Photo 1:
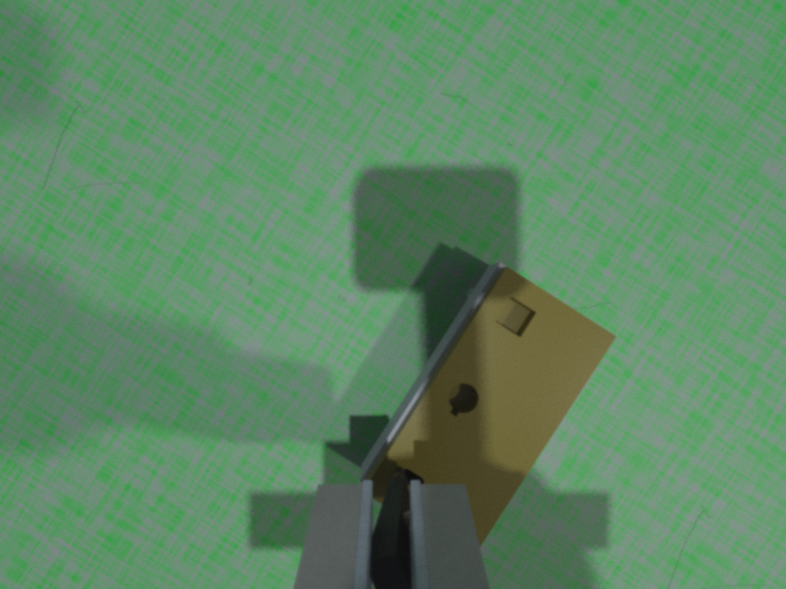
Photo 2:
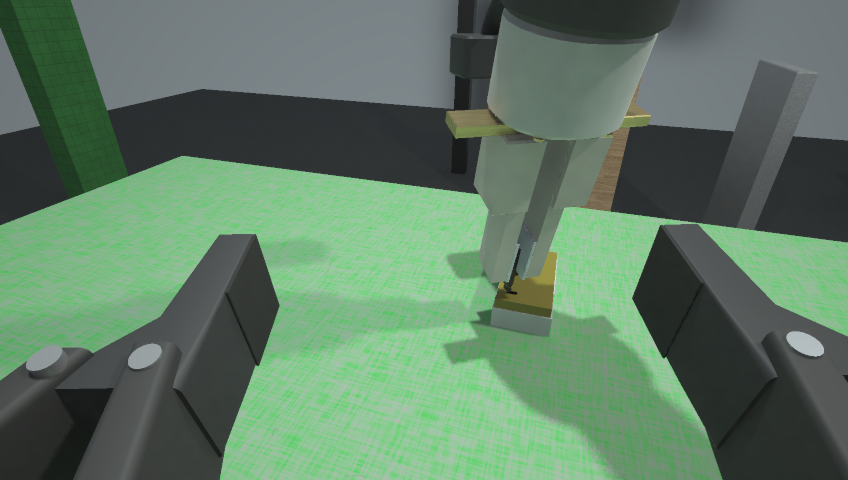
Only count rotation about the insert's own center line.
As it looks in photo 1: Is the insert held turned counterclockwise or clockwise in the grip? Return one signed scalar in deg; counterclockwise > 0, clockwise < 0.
20
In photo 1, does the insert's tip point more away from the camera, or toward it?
Away
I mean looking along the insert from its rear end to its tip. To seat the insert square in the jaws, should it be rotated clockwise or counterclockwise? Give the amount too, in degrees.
20 deg clockwise
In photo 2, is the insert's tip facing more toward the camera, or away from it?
Away
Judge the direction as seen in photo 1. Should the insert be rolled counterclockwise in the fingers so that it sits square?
No
